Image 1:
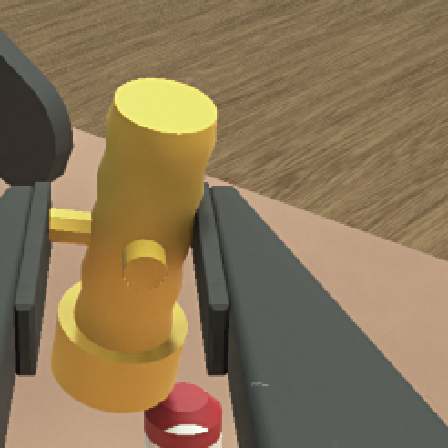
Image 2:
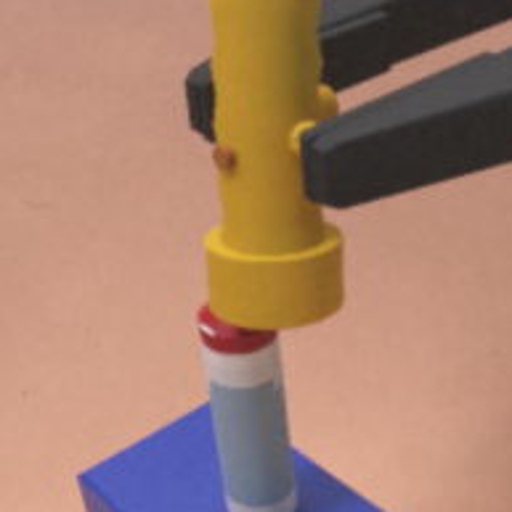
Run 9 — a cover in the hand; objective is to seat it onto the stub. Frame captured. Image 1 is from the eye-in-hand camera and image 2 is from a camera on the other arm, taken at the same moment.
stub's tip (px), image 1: (183, 397)
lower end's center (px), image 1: (113, 367)
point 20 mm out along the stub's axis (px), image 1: (186, 263)
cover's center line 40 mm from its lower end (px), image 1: (165, 106)
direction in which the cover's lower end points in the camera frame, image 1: [-0.15, 0.85, 0.51]
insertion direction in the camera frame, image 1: [0.00, 0.93, 0.37]
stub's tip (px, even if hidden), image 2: (235, 301)
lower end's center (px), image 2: (276, 302)
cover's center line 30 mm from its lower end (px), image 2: (266, 60)
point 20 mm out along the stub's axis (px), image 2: (219, 166)
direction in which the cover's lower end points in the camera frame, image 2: [0.01, 0.97, 0.22]
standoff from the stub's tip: 5 mm
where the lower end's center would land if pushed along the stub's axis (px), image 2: (279, 332)
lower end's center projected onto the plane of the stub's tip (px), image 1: (113, 397)

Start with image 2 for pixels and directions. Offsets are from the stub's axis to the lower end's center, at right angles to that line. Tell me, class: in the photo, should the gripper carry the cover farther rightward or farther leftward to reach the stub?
It should carry it farther leftward.

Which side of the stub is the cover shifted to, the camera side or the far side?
The camera side, 8 mm.

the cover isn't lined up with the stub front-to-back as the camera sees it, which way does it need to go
back, away from the camera

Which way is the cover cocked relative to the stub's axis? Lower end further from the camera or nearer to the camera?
nearer

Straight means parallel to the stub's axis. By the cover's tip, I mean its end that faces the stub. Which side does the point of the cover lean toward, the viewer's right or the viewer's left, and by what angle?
The viewer's left, 3°
